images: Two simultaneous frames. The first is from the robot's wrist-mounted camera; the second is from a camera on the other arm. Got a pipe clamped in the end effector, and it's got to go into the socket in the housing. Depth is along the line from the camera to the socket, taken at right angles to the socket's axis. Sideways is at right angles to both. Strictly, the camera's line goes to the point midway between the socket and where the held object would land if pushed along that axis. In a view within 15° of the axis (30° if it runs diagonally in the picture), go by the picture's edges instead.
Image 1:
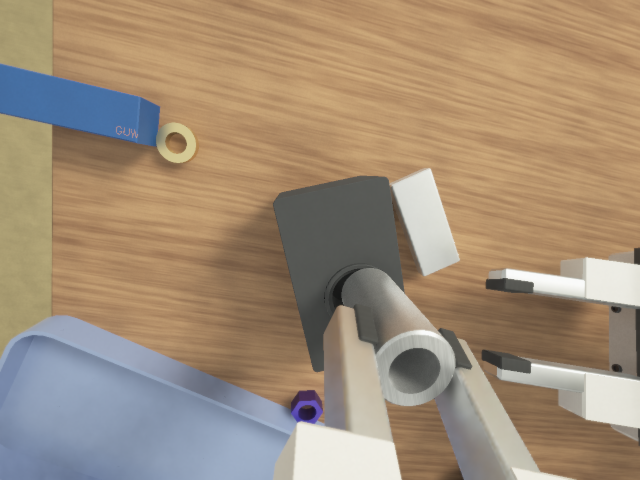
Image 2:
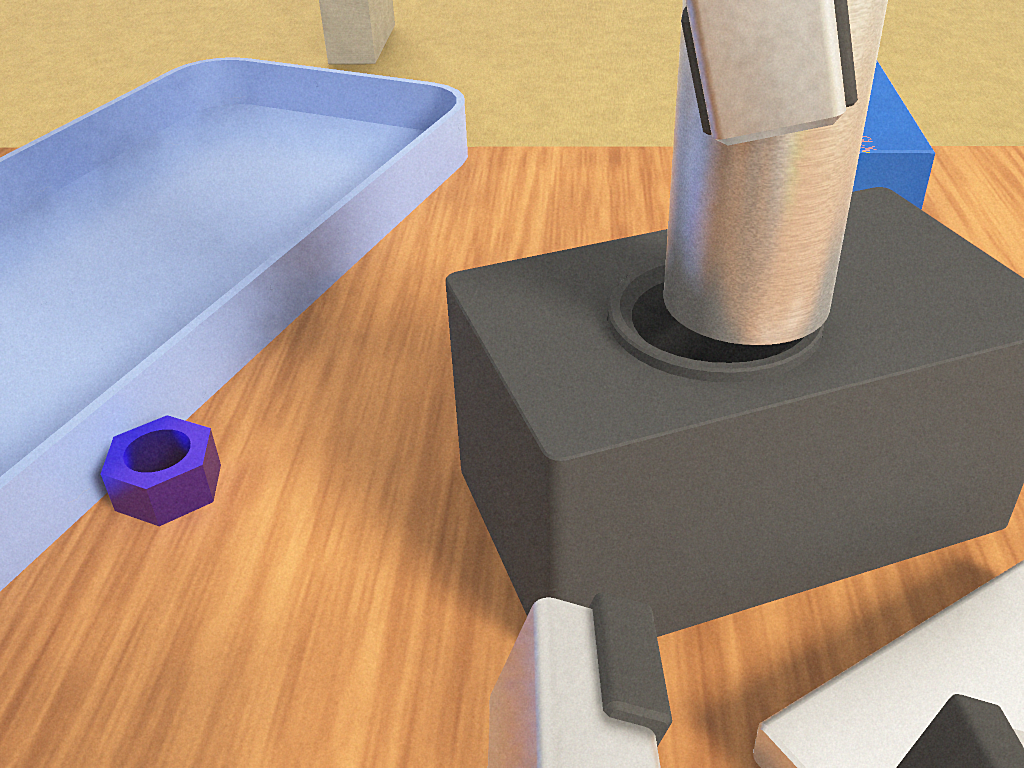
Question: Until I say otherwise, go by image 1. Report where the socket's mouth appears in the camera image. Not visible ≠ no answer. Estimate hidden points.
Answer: (359, 298)

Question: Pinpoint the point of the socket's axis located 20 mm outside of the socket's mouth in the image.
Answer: (370, 318)

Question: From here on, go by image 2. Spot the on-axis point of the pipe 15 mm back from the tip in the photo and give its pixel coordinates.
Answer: (756, 212)

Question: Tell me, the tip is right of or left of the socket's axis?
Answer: Right

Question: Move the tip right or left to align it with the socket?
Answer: Left

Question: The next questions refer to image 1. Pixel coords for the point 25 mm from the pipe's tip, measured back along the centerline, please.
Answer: (383, 319)

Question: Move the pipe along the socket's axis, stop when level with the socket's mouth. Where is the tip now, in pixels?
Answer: (366, 290)

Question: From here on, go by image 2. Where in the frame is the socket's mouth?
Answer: (714, 307)

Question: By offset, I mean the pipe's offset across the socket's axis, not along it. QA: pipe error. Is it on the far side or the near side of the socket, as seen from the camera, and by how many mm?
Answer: Near side, 1.7 mm

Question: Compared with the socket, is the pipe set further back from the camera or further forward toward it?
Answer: Further forward

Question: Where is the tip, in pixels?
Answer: (745, 298)

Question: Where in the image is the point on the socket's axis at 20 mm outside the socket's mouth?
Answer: (727, 194)

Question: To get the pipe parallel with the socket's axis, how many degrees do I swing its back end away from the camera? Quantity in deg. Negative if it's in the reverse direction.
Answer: 0

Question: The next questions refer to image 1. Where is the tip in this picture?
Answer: (368, 293)

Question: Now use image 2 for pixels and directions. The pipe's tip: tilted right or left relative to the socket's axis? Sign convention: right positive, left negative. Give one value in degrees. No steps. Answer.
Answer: 0

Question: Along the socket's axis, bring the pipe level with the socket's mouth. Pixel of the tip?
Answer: (743, 315)
